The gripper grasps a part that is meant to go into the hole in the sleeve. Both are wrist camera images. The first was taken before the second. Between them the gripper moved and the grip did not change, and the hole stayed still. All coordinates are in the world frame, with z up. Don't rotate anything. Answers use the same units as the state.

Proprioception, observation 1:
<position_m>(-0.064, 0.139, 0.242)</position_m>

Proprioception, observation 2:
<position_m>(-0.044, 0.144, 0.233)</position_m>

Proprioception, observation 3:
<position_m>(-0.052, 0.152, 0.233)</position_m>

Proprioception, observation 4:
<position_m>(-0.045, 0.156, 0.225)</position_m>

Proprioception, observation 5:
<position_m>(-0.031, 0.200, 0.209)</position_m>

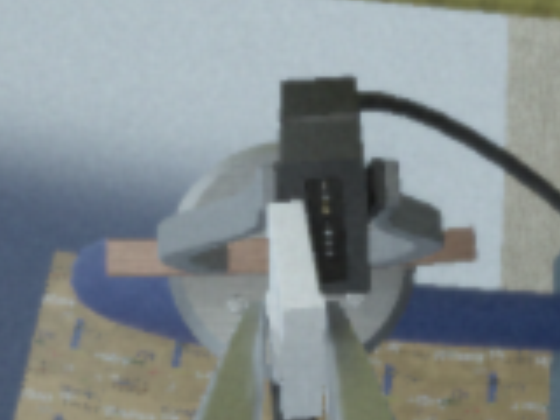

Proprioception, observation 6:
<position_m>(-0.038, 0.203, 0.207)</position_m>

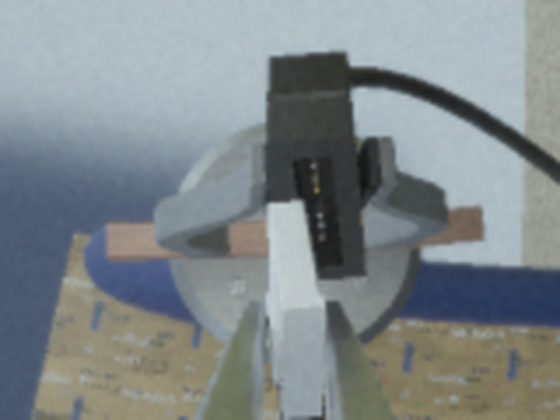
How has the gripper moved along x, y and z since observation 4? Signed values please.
(0.007, 0.047, -0.018)
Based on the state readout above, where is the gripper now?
(-0.038, 0.203, 0.207)
